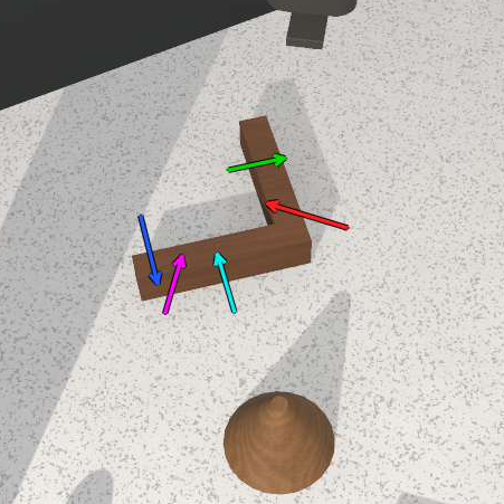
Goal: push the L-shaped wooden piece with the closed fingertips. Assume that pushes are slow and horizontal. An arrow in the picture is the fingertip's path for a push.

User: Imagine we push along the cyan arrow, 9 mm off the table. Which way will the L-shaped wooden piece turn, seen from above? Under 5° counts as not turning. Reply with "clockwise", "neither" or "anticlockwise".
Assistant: clockwise
